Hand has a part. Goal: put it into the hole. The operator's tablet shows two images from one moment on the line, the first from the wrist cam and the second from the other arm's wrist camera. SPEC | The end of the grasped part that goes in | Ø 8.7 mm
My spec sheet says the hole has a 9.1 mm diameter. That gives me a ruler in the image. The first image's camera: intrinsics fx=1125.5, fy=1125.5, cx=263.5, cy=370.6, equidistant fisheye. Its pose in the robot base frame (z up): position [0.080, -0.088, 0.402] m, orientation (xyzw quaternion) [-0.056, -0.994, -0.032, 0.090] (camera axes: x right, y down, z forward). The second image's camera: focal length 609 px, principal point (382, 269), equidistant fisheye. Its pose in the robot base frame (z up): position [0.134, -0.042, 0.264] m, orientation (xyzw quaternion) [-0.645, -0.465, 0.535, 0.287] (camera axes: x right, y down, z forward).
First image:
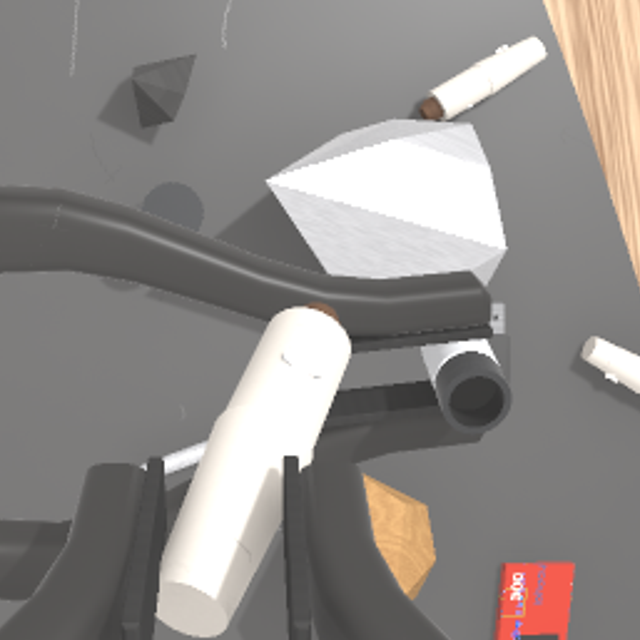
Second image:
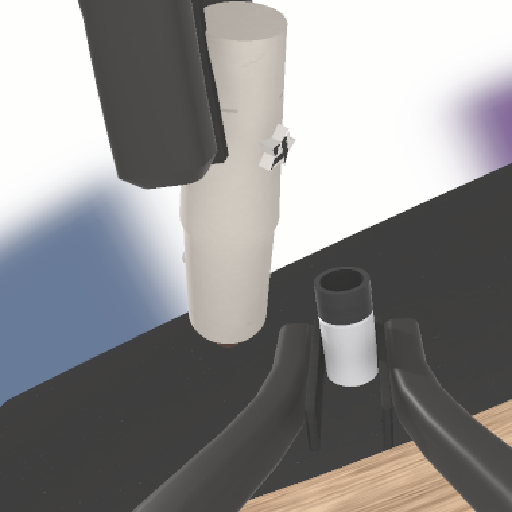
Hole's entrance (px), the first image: (476, 402)
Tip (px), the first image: (320, 317)
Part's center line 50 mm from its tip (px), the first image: (205, 570)
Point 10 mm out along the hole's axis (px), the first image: (488, 430)
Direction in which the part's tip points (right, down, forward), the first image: [0.31, -0.63, 0.72]
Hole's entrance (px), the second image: (341, 280)
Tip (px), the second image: (227, 333)
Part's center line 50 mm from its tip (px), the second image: (237, 69)
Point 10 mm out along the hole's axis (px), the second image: (336, 235)
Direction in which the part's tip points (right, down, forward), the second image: [-0.20, 0.66, 0.72]
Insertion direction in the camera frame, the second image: [0.07, 0.88, 0.47]
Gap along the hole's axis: 5.2 mm
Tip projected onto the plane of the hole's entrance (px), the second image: (233, 358)
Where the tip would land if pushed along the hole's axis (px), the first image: (318, 304)
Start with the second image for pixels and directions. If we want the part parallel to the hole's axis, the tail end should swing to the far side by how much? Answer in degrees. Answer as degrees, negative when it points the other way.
+22.5
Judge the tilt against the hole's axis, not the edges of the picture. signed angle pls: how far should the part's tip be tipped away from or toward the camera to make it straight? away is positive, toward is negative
-22.5°
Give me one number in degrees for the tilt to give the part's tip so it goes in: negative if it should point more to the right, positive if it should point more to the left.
-10.9°
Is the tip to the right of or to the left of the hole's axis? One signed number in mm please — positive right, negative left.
-22.6
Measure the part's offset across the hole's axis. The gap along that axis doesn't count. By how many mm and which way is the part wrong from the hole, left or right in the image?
22.6 mm left
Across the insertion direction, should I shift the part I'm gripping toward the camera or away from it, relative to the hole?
I should shift it away from the camera.
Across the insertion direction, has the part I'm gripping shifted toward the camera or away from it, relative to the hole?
It has shifted toward the camera.
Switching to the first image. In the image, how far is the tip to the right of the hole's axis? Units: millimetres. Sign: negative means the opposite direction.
-19.3
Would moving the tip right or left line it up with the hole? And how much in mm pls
Right, 19.3 mm
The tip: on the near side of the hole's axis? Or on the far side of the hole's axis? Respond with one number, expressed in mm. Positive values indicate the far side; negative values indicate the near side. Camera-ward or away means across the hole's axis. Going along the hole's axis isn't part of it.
-24.2
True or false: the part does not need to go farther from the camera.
False
